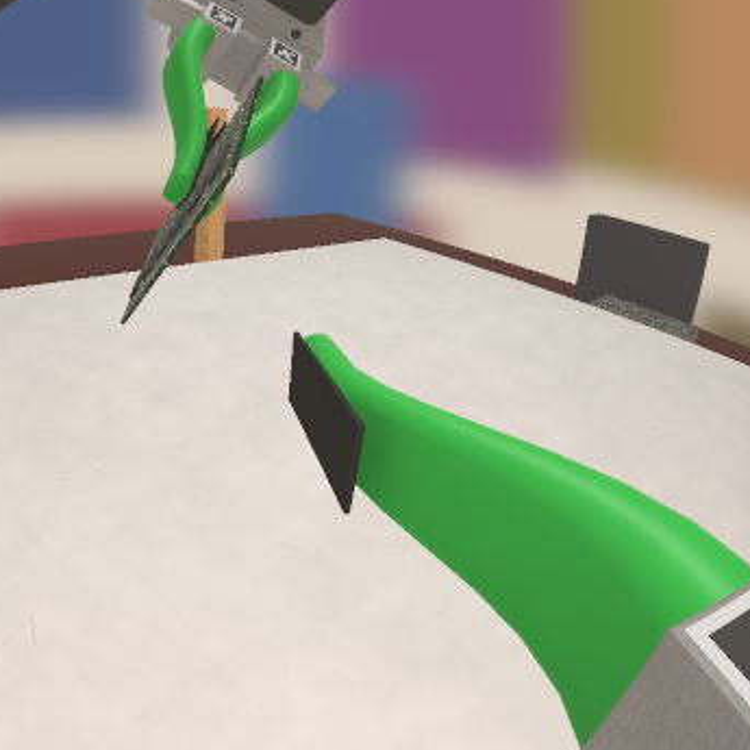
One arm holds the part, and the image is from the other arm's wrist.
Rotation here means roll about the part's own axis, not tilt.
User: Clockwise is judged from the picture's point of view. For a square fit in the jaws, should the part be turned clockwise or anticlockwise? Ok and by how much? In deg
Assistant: clockwise, 3°
